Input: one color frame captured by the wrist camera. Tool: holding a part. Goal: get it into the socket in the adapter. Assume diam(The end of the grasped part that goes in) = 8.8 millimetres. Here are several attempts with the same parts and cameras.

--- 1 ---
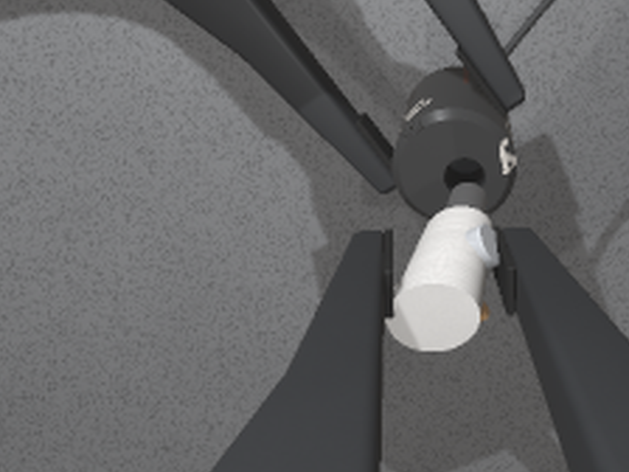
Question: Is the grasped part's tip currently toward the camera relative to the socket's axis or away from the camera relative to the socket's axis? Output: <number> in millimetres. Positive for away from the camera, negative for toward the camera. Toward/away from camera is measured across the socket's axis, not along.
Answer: 2
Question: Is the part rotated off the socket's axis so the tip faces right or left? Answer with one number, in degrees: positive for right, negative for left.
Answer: 9
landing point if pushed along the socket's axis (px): (469, 186)
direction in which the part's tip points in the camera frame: [0.22, -0.39, 0.89]

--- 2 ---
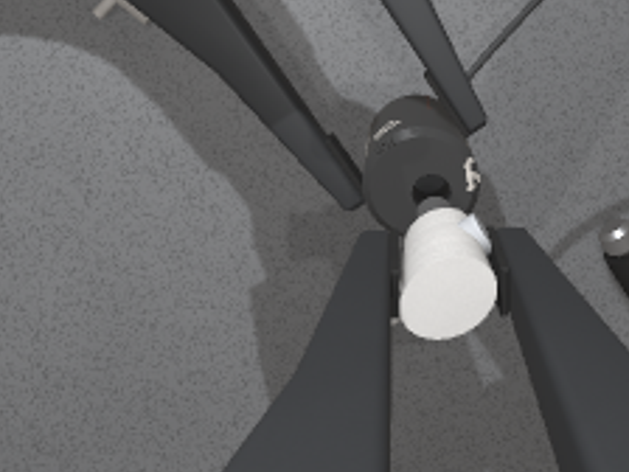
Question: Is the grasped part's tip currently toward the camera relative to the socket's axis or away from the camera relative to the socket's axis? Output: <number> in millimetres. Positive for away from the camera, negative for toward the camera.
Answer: 0
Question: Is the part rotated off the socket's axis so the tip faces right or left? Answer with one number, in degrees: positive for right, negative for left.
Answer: 0
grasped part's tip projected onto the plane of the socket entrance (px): (431, 193)
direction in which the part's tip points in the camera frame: [-0.03, -0.21, 0.98]

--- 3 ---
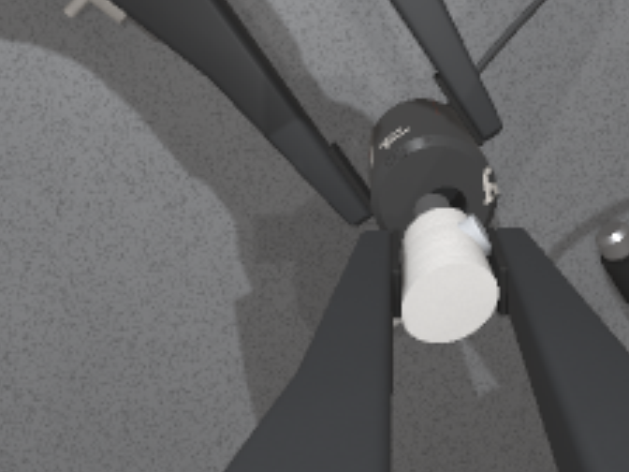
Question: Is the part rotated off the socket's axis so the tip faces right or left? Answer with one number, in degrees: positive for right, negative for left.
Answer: 2
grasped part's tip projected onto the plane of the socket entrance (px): (432, 209)
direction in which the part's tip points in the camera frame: [-0.05, -0.25, 0.97]

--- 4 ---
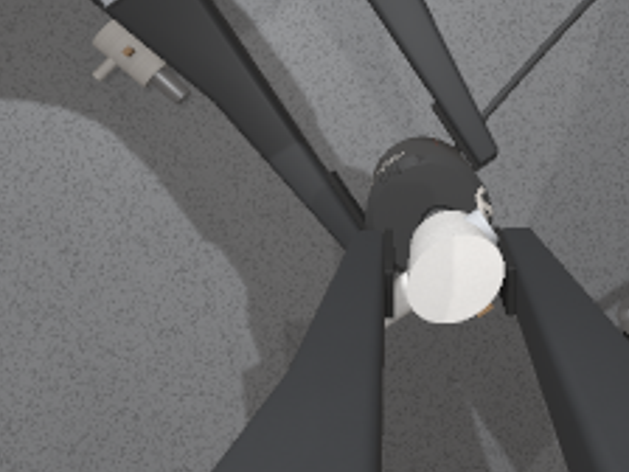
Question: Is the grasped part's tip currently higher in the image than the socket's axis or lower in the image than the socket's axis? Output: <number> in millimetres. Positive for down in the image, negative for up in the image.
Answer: 0
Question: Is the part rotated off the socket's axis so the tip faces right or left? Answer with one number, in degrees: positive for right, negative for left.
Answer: 0
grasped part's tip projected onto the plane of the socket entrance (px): (440, 226)
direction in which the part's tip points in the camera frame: [-0.03, -0.05, 1.00]

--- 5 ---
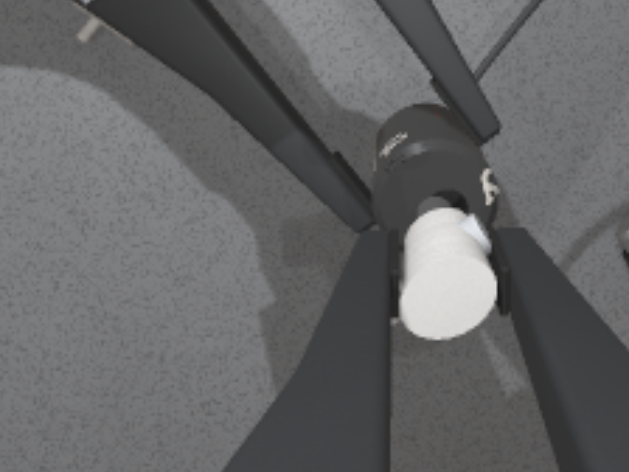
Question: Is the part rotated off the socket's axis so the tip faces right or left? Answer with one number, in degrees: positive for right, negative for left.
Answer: 1
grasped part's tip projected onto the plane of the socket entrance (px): (434, 210)
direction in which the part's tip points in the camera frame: [-0.03, -0.21, 0.98]

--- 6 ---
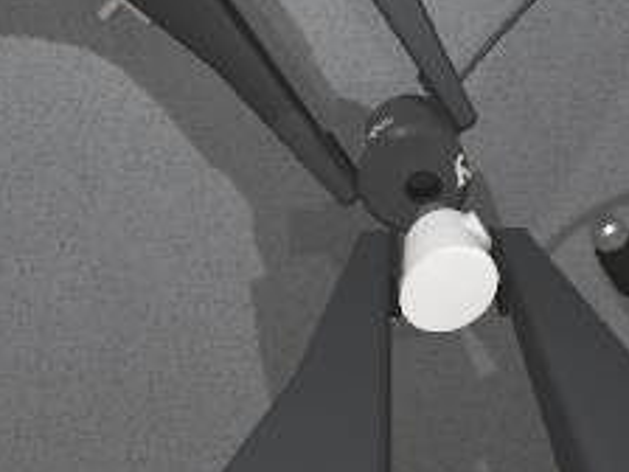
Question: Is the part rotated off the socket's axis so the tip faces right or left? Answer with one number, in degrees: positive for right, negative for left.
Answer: -1
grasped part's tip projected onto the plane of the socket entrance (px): (429, 188)
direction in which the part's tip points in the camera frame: [-0.03, -0.13, 0.99]

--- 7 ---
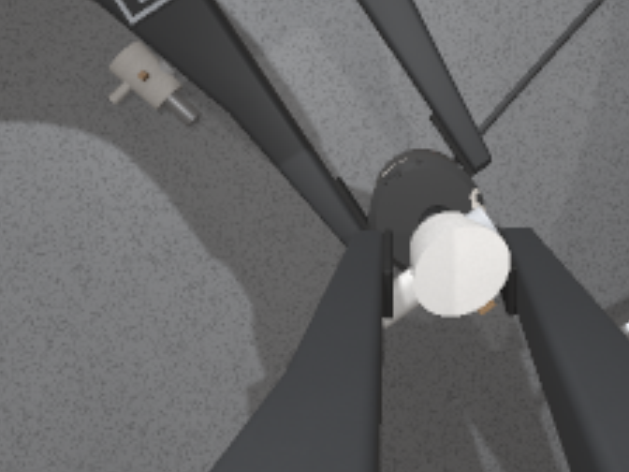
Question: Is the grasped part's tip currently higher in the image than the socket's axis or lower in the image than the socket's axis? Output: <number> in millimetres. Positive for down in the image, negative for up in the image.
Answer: -1
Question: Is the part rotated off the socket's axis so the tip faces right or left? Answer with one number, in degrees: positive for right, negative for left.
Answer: -3
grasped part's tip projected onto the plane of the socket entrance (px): (433, 222)
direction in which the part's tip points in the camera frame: [-0.08, 0.02, 1.00]
